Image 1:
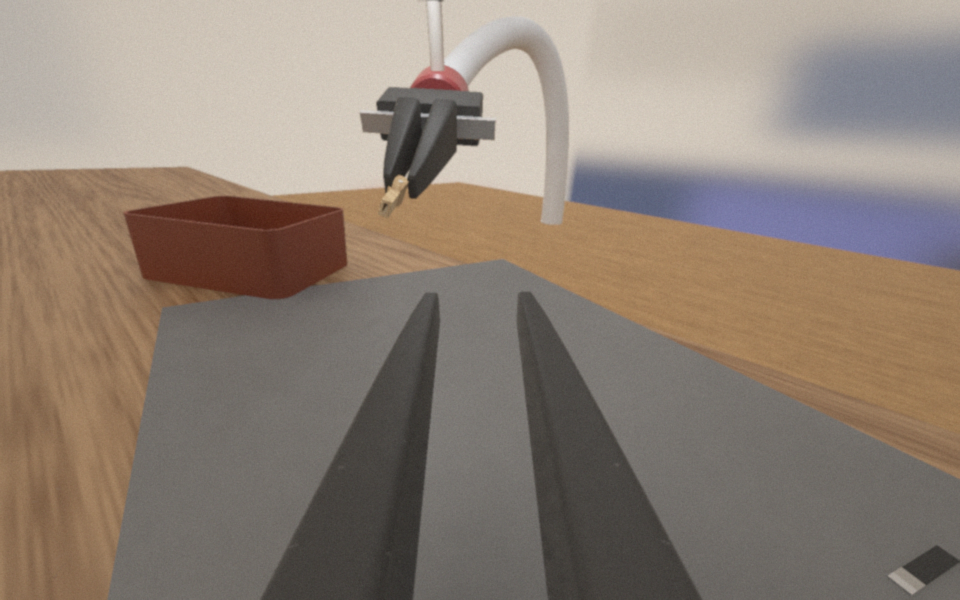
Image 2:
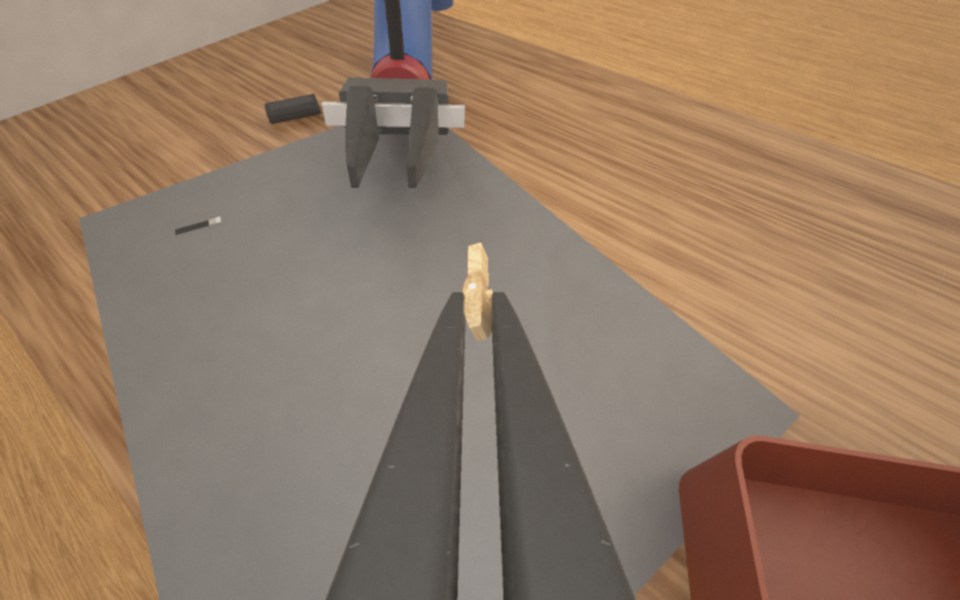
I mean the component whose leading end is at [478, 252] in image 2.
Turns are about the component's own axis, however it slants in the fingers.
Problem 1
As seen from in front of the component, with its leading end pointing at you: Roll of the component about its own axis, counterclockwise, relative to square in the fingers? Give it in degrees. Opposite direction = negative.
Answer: -19
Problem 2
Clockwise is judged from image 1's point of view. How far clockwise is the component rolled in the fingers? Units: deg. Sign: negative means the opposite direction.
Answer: 19
